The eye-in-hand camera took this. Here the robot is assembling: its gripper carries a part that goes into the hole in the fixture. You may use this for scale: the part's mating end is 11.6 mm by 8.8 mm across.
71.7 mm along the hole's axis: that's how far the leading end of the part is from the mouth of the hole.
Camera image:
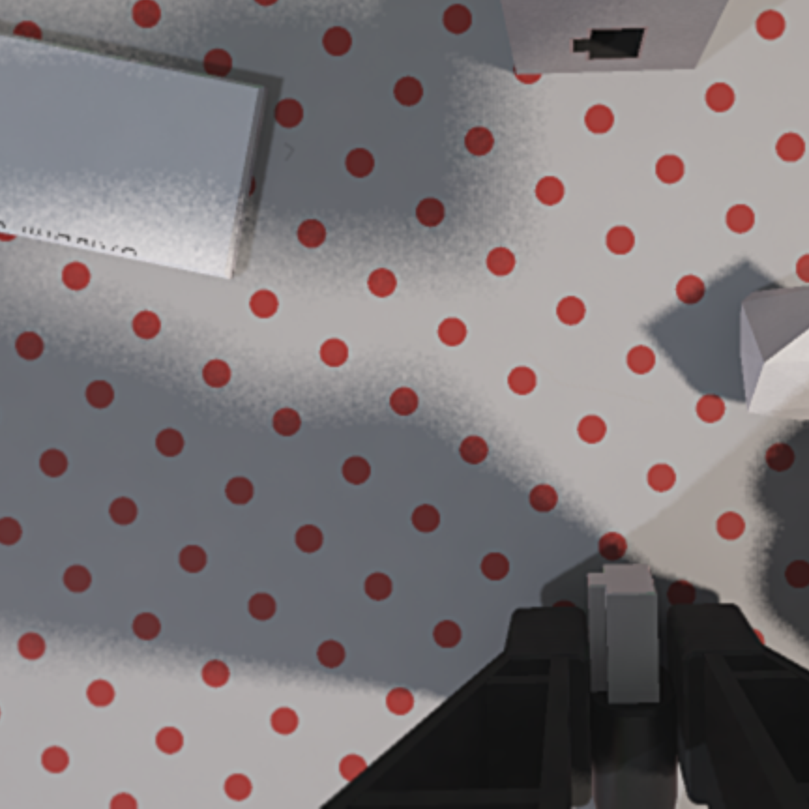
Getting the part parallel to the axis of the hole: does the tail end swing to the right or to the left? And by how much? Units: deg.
0°
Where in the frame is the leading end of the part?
(628, 577)
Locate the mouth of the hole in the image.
(615, 44)
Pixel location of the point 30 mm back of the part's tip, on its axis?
(633, 787)
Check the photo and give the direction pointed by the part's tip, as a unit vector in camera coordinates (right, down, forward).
[-0.03, -1.00, -0.08]
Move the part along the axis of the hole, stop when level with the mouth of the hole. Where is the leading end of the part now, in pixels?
(615, 44)
